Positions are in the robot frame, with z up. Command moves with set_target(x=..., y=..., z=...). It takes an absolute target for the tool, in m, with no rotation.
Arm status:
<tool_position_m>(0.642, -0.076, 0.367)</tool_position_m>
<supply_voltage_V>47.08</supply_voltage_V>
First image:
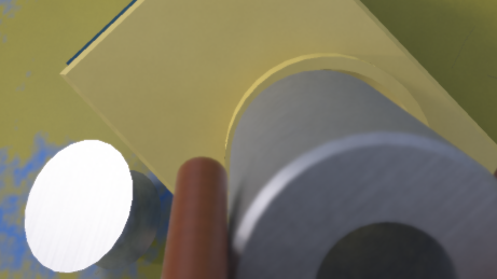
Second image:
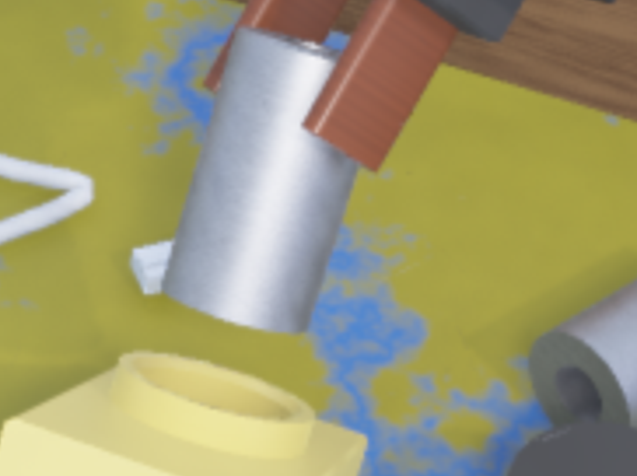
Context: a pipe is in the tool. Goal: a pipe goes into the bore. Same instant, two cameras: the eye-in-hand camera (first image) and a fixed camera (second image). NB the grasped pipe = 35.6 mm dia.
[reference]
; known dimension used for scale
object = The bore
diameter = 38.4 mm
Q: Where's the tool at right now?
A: (0.642, -0.076, 0.367)
